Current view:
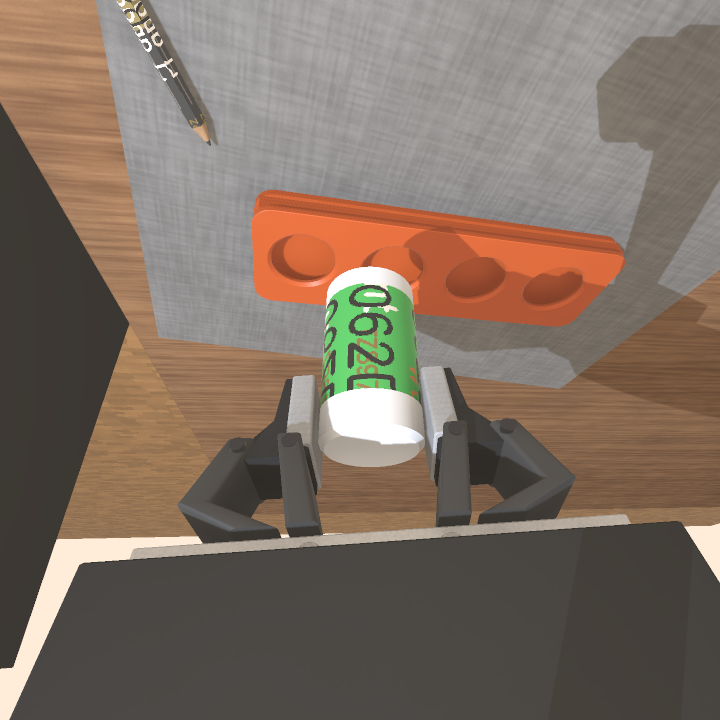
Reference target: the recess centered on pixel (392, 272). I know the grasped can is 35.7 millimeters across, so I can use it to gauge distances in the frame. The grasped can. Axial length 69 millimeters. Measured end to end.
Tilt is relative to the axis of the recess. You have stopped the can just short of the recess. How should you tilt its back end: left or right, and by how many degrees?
Right, 2°

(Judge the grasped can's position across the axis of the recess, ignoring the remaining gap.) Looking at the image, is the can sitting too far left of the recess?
Yes

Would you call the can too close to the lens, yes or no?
Yes

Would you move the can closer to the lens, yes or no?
No
